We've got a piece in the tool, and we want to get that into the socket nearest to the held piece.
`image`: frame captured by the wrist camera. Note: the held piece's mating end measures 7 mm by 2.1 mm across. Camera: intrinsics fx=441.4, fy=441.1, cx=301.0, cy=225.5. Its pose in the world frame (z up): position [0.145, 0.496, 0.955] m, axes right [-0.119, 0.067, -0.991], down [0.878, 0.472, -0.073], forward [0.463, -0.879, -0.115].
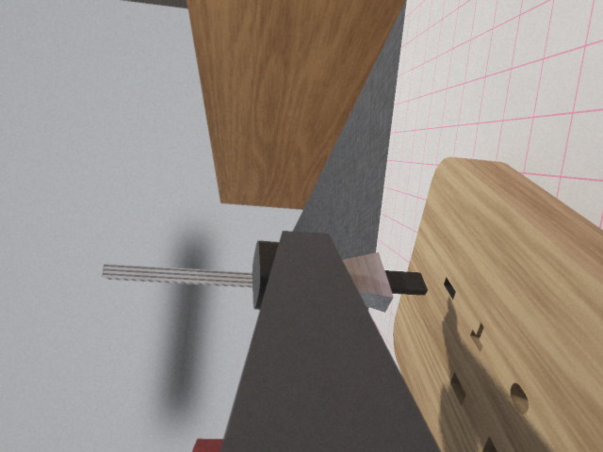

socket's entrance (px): [449, 288]
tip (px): [423, 283]
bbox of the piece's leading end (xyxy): [418, 272, 428, 295]
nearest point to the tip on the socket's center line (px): [421, 286]
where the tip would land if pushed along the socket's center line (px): [451, 285]
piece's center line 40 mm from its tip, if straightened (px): [287, 275]
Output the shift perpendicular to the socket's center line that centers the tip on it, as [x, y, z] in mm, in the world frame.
[1.4, -0.7, 0.0]
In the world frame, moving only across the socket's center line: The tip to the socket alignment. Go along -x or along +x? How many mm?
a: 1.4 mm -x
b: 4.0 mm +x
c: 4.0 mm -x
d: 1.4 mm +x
d
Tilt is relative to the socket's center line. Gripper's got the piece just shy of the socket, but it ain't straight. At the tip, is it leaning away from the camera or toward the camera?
Away
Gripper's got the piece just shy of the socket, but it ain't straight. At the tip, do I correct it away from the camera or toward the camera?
Toward
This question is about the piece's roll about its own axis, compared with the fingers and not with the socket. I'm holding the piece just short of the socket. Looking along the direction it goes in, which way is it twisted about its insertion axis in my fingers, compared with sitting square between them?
Clockwise
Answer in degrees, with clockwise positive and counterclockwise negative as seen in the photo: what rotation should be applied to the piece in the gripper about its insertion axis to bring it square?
-9.8°
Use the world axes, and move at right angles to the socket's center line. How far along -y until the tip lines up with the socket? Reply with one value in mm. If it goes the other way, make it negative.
+0.7
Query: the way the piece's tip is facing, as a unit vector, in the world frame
[0.06, -0.09, -0.99]
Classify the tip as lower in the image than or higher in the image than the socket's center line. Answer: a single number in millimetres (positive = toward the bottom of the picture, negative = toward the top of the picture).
-0.8
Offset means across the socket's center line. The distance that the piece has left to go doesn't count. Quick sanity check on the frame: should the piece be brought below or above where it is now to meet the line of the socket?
Below
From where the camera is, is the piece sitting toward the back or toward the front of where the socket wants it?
front
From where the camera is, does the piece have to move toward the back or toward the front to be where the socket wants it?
back
